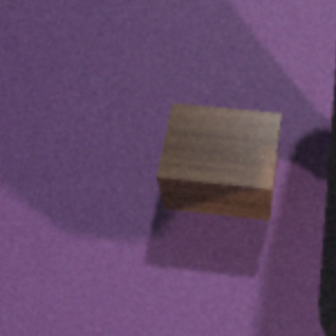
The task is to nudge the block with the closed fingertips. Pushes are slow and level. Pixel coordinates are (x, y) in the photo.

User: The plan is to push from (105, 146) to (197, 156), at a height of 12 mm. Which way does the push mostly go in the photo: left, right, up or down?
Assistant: right

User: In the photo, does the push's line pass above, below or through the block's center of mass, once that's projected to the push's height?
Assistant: Through it

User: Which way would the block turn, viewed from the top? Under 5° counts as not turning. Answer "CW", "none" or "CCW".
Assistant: none
